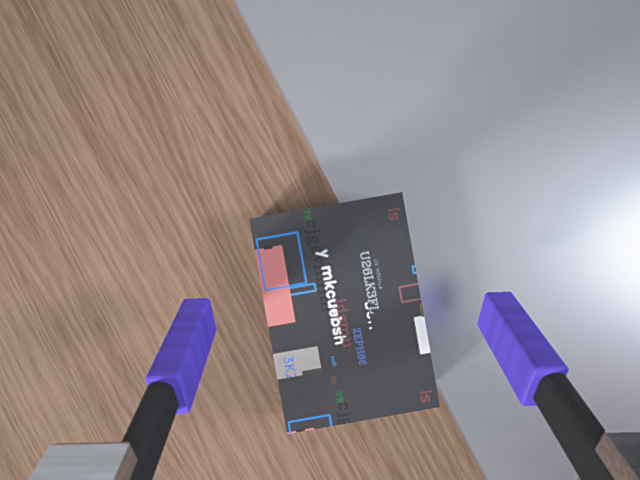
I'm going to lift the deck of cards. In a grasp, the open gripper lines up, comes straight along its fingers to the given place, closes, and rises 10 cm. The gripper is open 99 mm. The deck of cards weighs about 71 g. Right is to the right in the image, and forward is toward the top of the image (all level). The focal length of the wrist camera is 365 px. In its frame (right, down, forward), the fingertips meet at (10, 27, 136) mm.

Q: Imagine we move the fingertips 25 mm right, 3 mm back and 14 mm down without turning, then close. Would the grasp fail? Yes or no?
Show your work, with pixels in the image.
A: Open fingertips: (285, 316) and (527, 310)
Their height above the table: 11 mm
Way in: a finger hits the deck of cards at (272, 352).
Answer: Yes
